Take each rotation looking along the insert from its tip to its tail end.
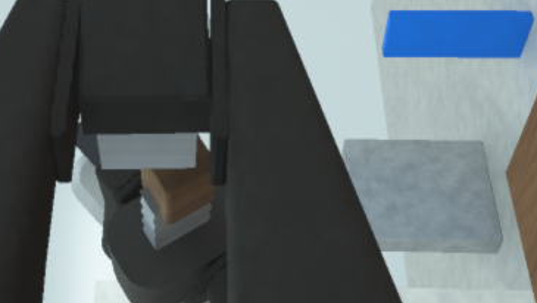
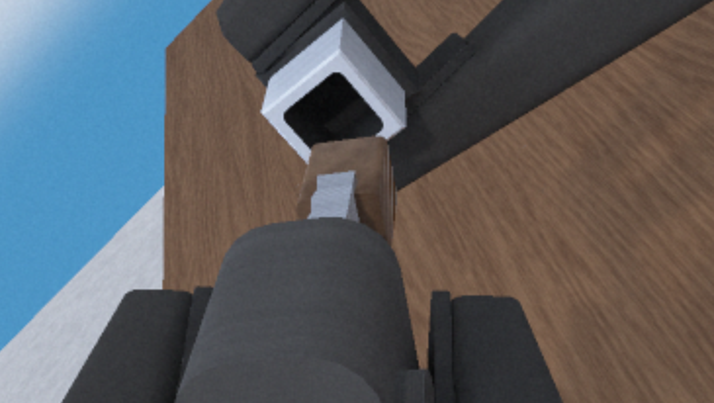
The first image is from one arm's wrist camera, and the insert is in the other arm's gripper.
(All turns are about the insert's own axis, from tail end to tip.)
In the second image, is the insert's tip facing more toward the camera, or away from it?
away
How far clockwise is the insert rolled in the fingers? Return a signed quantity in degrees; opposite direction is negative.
11
